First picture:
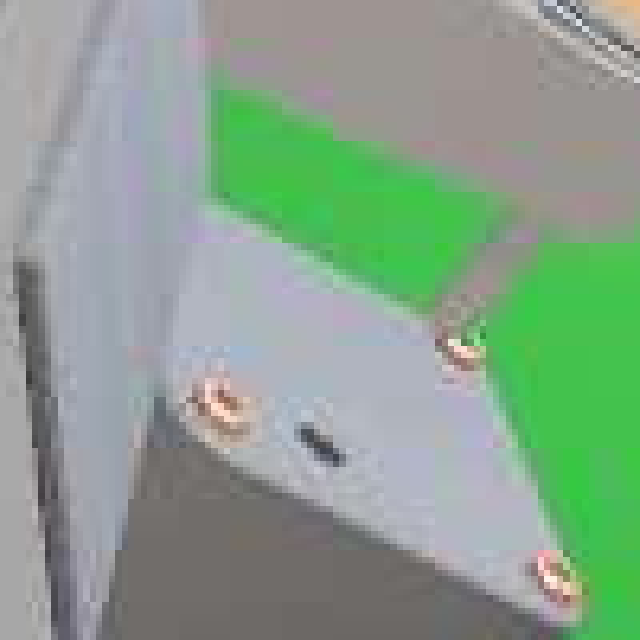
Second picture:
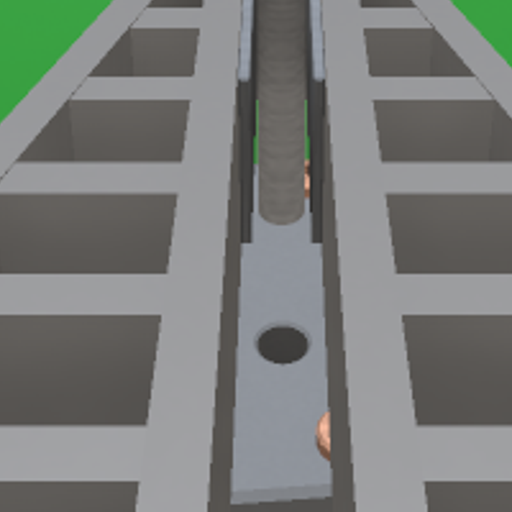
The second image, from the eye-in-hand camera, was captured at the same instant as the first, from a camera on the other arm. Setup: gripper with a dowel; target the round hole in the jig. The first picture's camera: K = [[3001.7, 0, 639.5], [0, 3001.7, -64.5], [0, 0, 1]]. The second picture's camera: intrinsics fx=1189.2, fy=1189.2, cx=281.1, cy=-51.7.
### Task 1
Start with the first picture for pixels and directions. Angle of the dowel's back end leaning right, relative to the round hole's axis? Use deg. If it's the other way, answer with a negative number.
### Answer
0

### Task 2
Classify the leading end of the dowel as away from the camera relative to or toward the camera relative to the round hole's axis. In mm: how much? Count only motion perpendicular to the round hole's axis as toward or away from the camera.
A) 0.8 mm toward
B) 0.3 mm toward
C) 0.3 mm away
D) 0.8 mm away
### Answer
D
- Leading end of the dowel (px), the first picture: [441, 324]
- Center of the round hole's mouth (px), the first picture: [322, 444]
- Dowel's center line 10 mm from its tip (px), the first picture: [506, 245]
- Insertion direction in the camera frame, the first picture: [-0.63, 0.76, 0.18]
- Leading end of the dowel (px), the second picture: [281, 210]
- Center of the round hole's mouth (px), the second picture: [282, 342]
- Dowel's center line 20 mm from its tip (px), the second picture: [281, 41]
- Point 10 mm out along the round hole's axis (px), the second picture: [282, 269]
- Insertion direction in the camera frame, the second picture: [0.00, 0.90, 0.44]
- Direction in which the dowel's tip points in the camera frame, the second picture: [0.00, 0.90, 0.44]
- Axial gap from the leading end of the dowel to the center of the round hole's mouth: 16.4 mm
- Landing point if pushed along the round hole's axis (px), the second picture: [281, 331]
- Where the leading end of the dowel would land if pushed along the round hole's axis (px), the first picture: [335, 450]
